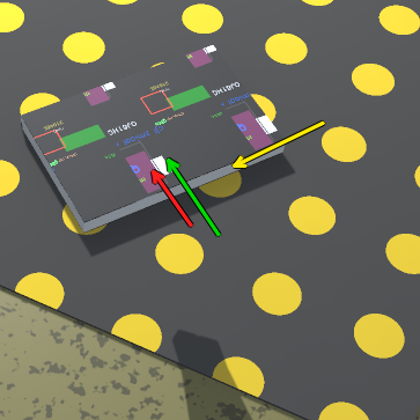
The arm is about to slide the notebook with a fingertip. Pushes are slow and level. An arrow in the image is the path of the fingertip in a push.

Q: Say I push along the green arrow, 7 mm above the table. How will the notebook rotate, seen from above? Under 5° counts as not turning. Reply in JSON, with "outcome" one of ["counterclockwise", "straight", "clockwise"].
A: {"outcome": "straight"}

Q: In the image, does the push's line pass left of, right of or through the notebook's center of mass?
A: Through it

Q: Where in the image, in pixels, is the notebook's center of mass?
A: [151, 134]

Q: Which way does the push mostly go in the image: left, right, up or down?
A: up
